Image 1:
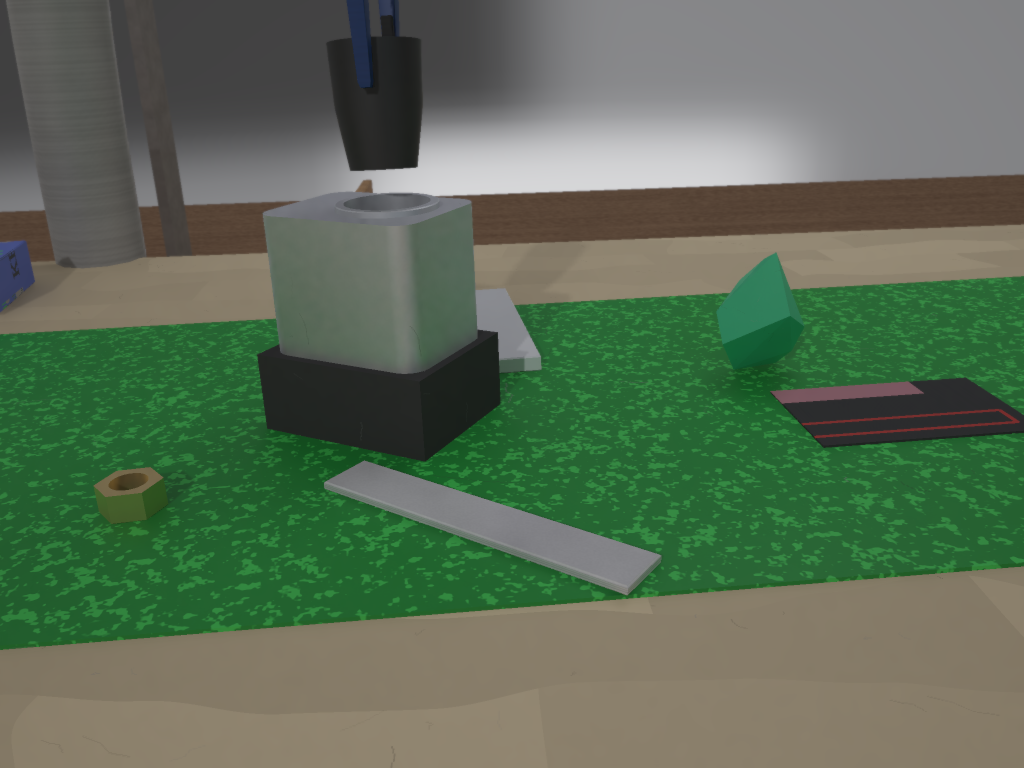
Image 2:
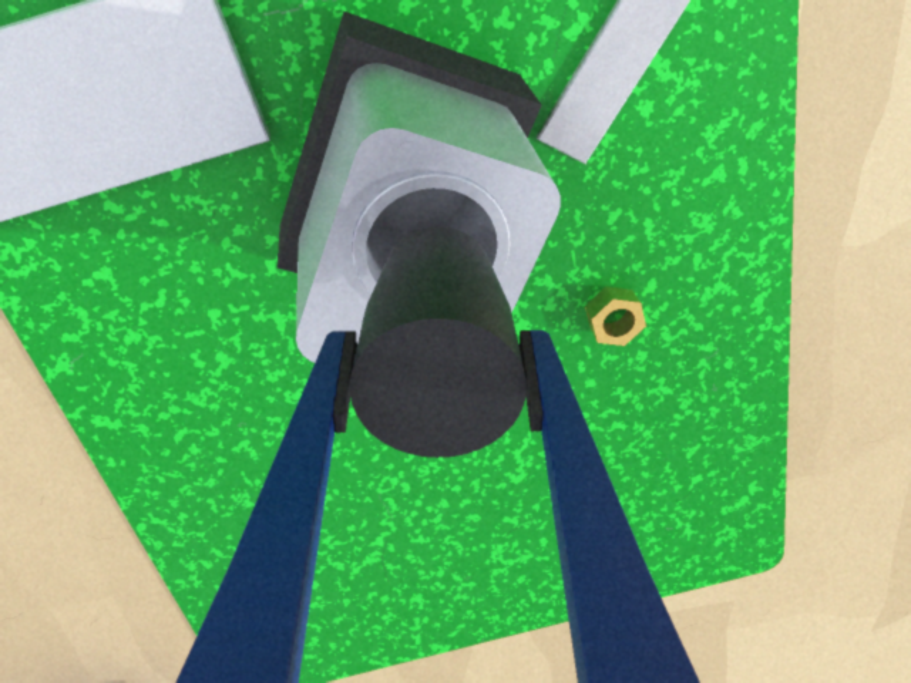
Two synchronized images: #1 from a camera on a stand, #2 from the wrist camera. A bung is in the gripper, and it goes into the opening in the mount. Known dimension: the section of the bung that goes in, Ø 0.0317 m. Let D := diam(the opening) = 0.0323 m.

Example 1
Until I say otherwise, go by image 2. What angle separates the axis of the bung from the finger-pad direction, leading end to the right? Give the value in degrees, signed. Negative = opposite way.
0
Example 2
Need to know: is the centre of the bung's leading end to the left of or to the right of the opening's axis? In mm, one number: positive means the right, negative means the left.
-0.1
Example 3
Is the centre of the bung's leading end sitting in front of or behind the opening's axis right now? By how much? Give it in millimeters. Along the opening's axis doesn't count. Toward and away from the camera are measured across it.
behind, 0.2 mm
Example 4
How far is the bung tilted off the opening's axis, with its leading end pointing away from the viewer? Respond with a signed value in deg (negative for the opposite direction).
0
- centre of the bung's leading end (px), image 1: x=384, y=169
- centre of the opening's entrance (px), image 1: x=387, y=201
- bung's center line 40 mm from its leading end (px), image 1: x=374, y=54
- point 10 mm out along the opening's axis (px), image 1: x=385, y=174
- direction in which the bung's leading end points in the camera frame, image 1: [0.05, 0.97, 0.24]
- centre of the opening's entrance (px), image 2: x=432, y=250
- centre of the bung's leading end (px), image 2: x=438, y=274
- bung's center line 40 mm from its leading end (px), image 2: x=438, y=379
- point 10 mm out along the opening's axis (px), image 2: x=437, y=269
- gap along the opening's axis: 11.9 mm
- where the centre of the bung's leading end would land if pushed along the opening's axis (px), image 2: x=432, y=250
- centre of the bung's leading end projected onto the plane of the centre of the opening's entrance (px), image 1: x=386, y=201
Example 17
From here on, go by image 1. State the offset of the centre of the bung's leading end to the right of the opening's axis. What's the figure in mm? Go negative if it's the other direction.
-0.2
